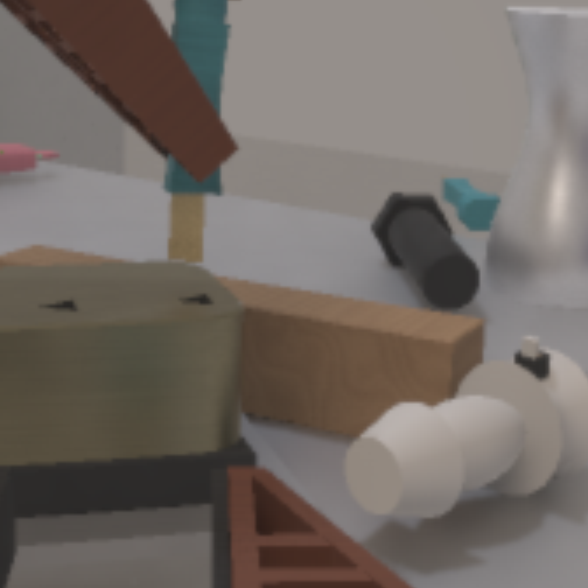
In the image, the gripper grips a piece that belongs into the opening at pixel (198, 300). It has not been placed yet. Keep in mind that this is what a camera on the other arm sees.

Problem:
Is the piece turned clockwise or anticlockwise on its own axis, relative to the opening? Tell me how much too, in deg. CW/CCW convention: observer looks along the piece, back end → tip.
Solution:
Unclear from this view: probably between 14° clockwise and 31° anticlockwise. A closer look or another angle would help.

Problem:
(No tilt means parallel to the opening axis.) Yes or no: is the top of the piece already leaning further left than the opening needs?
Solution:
no

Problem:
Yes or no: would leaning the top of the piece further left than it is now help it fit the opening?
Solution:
yes

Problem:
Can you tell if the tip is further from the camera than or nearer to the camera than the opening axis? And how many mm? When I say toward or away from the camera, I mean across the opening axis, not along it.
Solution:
Can't tell exactly from this view: probably between 6.0 mm further and 17.0 mm further. I'd look again from closer, or from another side.

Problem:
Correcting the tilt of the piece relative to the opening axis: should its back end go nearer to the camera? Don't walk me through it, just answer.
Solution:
yes

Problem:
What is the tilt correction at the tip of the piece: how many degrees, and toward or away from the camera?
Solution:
5° away from the camera
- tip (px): [188, 260]
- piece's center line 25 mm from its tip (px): [194, 136]
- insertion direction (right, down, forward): [-0.02, 0.99, 0.16]
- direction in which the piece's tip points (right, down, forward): [-0.05, 1.00, 0.06]
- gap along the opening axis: 4.9 mm
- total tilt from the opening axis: 6°
